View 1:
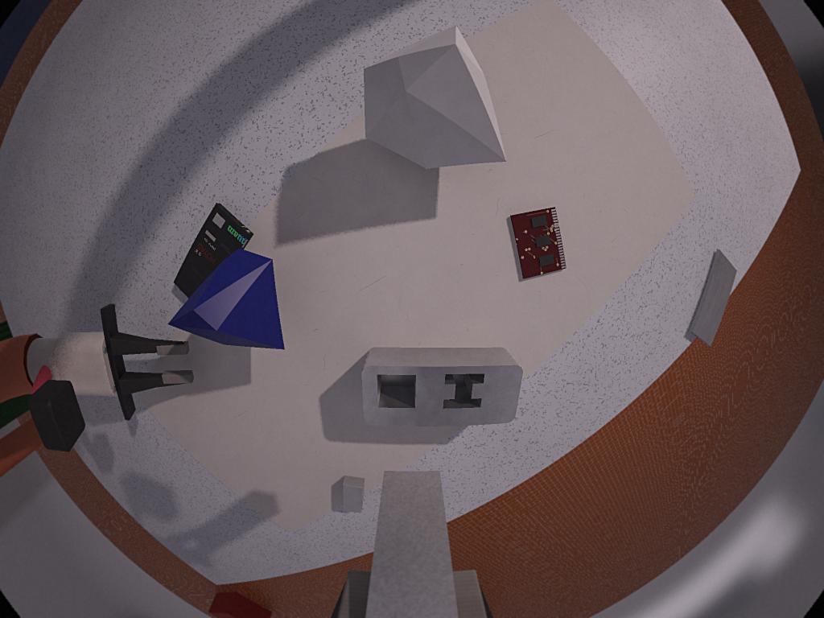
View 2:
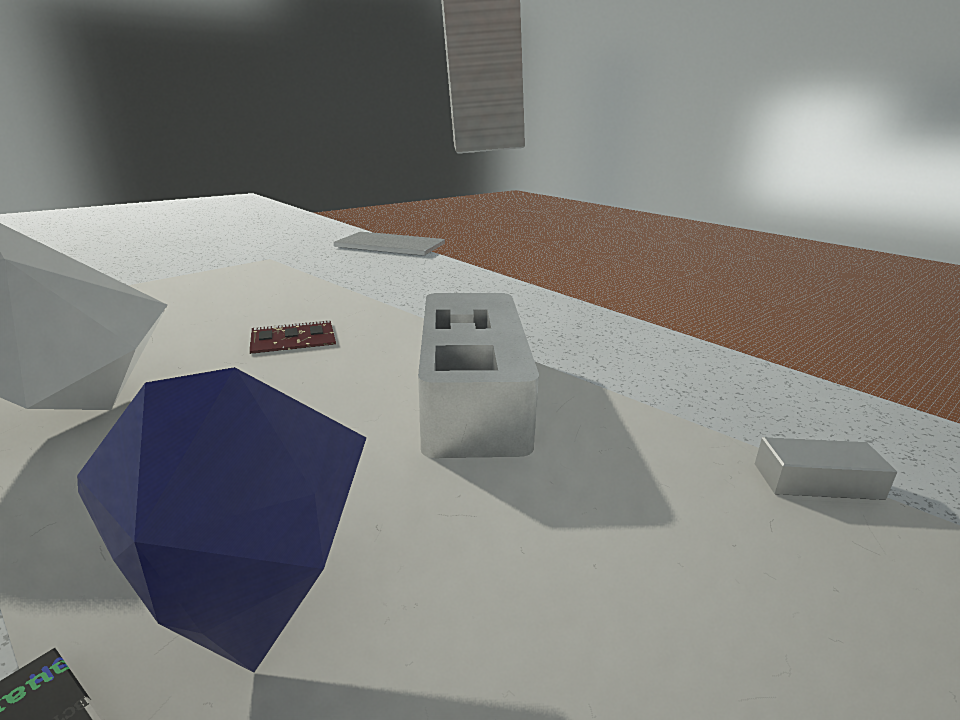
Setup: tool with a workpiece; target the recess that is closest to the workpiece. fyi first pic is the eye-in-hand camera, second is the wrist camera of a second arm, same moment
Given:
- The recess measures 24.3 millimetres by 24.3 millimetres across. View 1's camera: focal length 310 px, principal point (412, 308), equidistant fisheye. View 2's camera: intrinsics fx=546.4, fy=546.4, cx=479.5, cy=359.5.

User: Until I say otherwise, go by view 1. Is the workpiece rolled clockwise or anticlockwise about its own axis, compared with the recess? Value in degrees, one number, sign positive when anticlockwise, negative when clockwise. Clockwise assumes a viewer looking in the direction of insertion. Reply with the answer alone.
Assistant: 1.0
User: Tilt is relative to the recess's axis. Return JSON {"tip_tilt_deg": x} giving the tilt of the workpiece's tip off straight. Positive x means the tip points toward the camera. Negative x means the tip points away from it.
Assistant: {"tip_tilt_deg": -5.2}
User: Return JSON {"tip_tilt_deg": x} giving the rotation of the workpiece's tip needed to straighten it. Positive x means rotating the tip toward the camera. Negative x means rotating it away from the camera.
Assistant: {"tip_tilt_deg": 5.2}
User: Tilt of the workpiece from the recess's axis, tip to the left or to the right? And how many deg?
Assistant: Right, 1.3°
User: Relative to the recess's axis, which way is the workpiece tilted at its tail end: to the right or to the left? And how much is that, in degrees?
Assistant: Left, 1.3°
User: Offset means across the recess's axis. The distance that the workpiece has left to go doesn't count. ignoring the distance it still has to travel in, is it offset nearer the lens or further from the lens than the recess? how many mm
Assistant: further from the lens, 7.7 mm
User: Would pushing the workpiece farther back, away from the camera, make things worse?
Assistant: Yes
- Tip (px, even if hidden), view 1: (412, 490)
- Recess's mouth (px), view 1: (396, 391)
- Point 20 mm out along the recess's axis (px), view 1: (395, 408)
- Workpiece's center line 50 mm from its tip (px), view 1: (412, 585)
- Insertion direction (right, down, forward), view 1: [-0.02, -0.23, 0.97]
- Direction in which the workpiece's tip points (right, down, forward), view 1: [0.00, -0.14, 0.99]
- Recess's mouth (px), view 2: (465, 357)
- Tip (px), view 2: (487, 147)
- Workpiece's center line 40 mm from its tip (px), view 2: (479, 15)
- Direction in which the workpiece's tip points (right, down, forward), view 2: [0.07, 0.89, 0.45]
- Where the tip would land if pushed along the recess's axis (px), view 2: (483, 348)
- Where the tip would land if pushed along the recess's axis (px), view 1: (409, 402)
